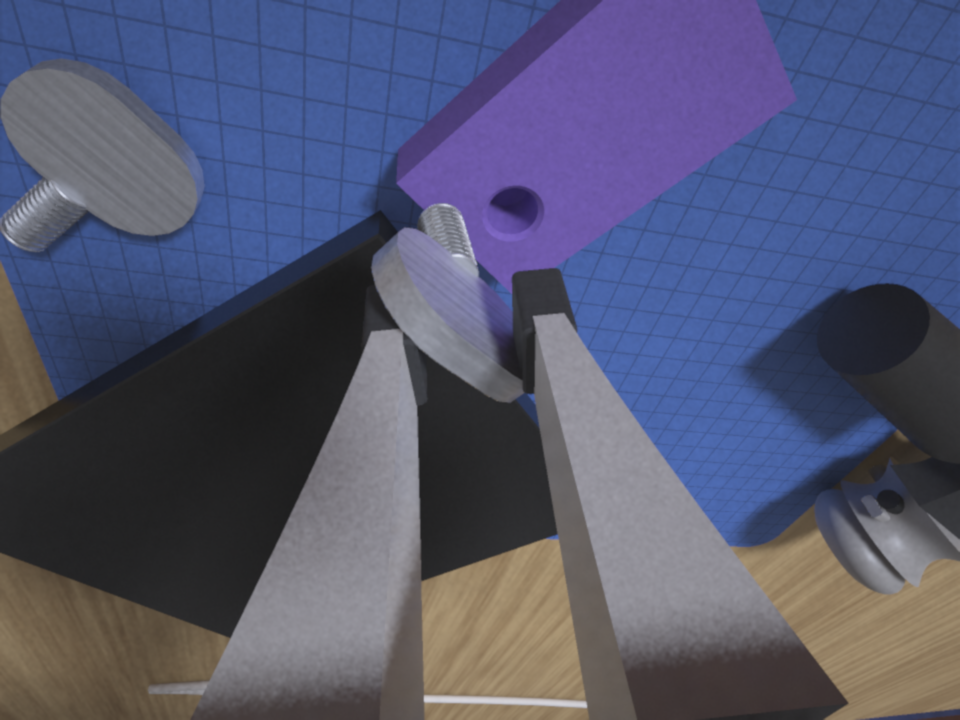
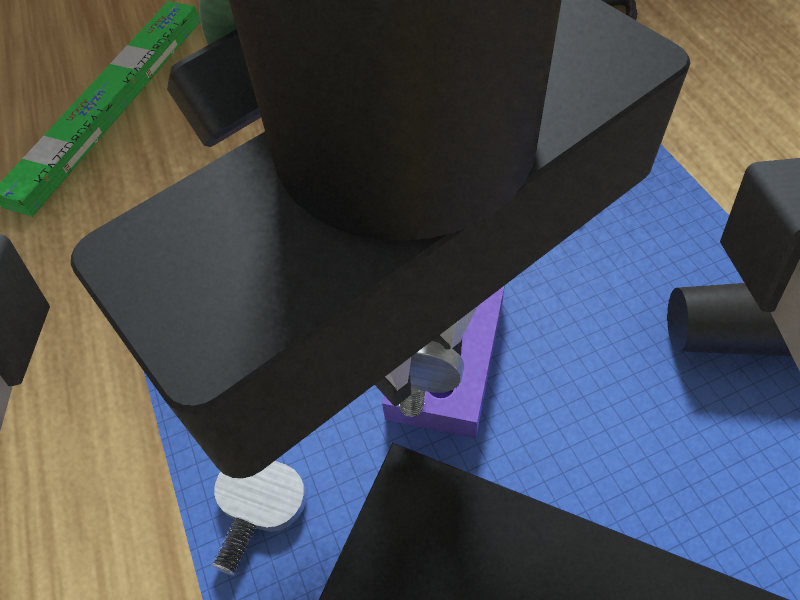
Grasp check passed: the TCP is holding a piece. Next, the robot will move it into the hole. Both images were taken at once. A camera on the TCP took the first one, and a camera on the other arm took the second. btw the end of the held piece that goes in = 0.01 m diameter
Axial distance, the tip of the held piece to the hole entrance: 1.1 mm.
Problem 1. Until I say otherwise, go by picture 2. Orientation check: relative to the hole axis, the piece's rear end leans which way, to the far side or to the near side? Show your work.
If it were straight, the piece would be seen about 25° from end-on
It's seen about 29° from end-on
Its rear end leans 29 - 25 = 4° to the far side, so its tip points to the near side
So: far side
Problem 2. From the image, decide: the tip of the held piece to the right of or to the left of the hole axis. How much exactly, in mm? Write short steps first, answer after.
Tip at [411, 406], hole at [440, 384]
Gap along the axis ≈ 1.1 mm
Pushed straight in, it lands at [411, 407]
Its miss has a component of 30.7 px left
Scale that way ≈ 2.47 px/mm
Offset = 30.7 / 2.47 = 12.4 mm
So: 12.4 mm left
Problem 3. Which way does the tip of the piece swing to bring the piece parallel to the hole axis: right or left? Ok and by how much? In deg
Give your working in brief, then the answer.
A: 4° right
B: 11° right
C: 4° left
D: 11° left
Tip at [411, 406]
30 mm back along its center line: [413, 366]
If it were straight, that would be at [407, 370]
The difference has a component of 6.1 px right
At about 2.74 px/mm, that's 6.1 / 2.74 = 2.2 mm
Its rear end leans asin(2.2 / 30) = 4° that way, so its tip points left
So: A
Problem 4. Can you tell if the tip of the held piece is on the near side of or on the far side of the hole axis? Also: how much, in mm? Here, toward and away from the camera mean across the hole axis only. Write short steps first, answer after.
Picture 2: tip at [411, 406], hole at [440, 384]
Picture 1: tip at [440, 223], hole at [513, 214]
Let g be the gap along the axis, d the offset away from picture 2's camera, and s the offset to the right in picture 2
s ≈ -12.4 mm
In picture 2 it looks -8.3 mm out along the axis: 0.45 g + 0.89 d + 0.04 s = -8.3
In picture 1 it looks -2.0 mm out along the axis: 0.51 g - 0.57 d + 0.64 s = -2.0
Solving: g = 1.2 mm, d = -9.4 mm
So: 9.4 mm to the near side
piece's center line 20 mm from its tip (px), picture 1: [453, 278]
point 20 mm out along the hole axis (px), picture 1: [526, 269]
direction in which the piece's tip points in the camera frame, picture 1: [-0.17, -0.68, 0.71]
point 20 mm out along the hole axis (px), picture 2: [440, 361]
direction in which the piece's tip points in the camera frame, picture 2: [-0.01, 0.61, 0.79]
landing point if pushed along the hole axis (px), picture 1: [440, 220]
